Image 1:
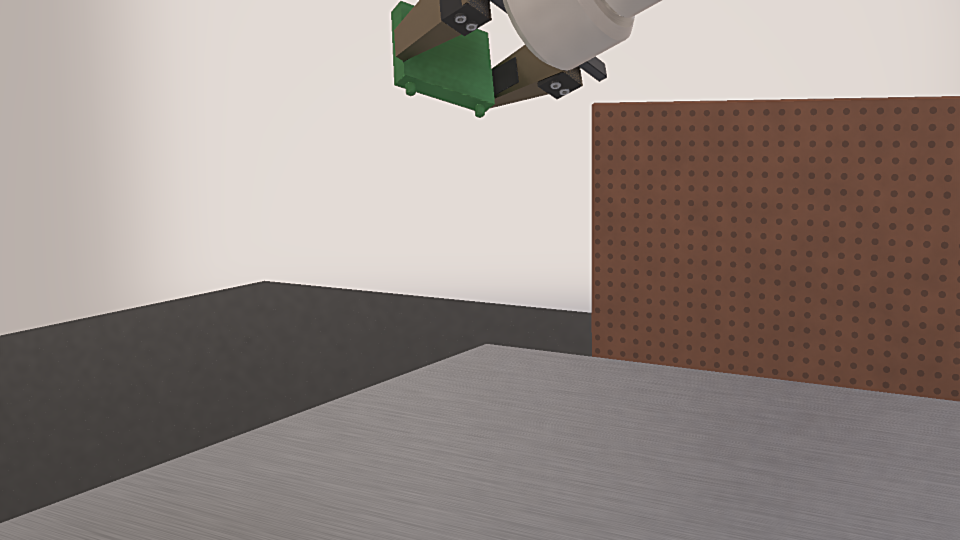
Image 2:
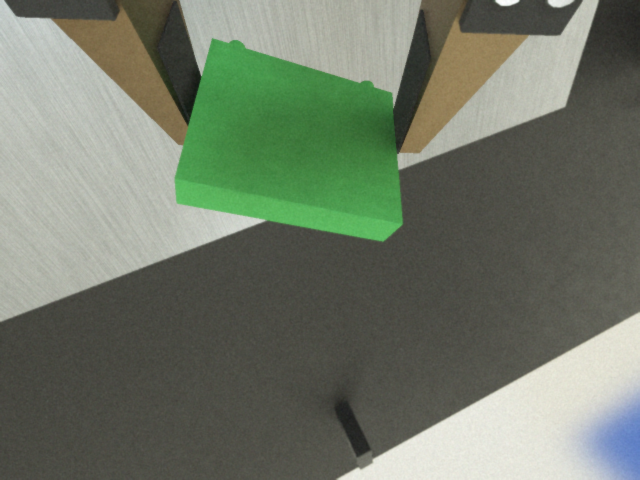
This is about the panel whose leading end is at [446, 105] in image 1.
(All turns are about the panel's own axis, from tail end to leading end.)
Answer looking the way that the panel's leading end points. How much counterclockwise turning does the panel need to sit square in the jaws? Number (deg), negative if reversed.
16.7

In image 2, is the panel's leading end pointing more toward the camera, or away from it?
Away

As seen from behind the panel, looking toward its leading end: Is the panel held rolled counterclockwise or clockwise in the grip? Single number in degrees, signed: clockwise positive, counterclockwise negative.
16.7

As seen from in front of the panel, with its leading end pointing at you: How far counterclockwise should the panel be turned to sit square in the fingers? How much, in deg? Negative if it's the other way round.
-16.7

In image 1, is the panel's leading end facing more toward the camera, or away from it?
Toward
